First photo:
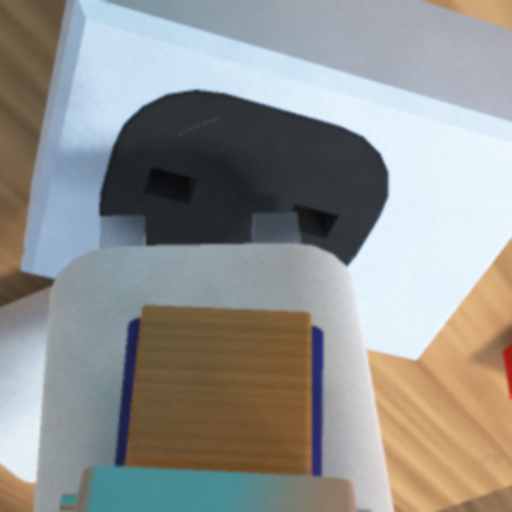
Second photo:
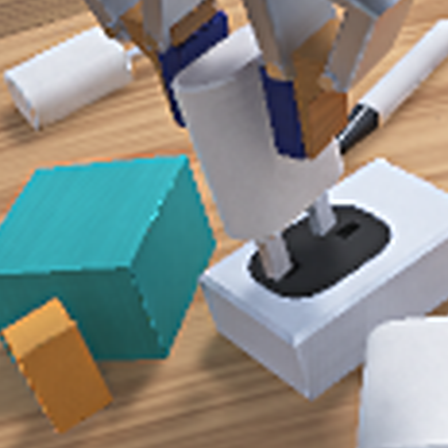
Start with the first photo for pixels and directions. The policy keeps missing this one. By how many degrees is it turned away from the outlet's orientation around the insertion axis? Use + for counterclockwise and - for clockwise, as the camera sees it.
17°
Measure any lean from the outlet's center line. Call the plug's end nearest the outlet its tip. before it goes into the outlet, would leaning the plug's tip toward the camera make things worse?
no
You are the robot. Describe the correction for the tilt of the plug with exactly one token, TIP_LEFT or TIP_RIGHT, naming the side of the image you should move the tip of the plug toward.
TIP_RIGHT
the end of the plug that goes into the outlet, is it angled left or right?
left
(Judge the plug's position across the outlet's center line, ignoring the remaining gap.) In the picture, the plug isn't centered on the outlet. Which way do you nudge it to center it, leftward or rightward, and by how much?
Rightward, 6.4 mm
